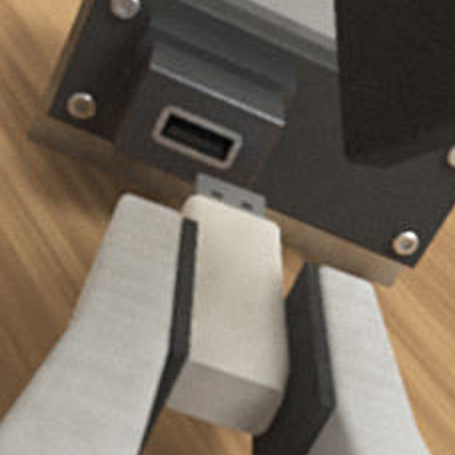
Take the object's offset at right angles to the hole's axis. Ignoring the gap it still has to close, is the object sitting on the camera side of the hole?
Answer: No

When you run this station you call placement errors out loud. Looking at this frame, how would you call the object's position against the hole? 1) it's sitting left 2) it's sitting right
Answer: 2

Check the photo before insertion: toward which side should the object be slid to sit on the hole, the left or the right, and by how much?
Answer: The left, 5 mm

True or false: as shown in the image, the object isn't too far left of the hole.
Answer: True
